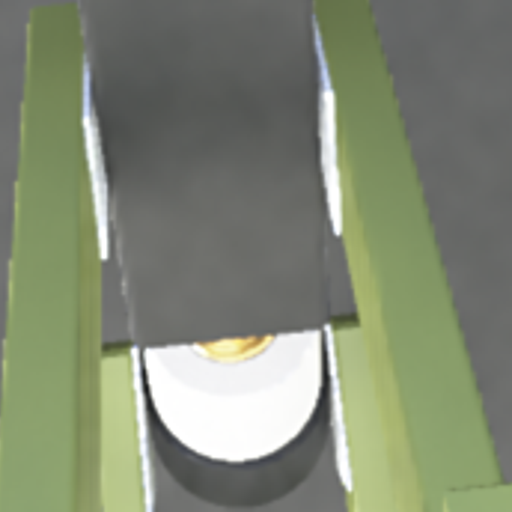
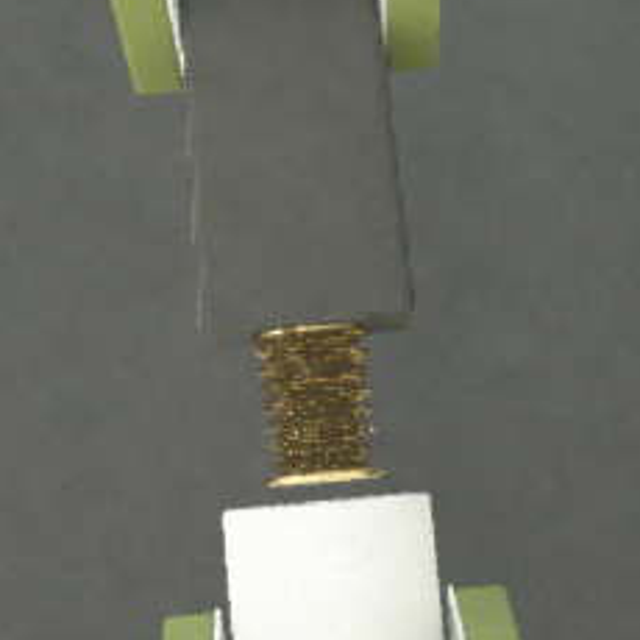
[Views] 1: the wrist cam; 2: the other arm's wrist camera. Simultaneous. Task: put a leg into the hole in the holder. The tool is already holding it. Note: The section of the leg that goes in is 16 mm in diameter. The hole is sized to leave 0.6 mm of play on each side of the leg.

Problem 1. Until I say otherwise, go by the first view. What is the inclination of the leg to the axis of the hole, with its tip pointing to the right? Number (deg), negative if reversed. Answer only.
0
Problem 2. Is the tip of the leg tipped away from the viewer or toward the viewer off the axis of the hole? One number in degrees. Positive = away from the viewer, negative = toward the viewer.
0
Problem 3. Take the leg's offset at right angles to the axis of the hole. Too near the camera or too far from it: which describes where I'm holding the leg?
Too near the camera.
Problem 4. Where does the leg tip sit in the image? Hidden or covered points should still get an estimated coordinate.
(229, 311)
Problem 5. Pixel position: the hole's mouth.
(229, 307)
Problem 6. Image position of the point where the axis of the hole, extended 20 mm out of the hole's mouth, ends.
(222, 242)
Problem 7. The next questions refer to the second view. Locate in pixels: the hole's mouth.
(326, 502)
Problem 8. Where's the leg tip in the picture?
(324, 481)
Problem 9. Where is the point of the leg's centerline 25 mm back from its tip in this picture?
(306, 293)
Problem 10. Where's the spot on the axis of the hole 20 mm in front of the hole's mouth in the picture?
(312, 352)
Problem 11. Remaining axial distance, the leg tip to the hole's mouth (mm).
2.7 mm
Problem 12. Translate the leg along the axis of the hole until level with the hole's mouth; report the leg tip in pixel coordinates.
(326, 502)
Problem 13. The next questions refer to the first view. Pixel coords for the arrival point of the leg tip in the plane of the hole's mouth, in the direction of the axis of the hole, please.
(230, 319)
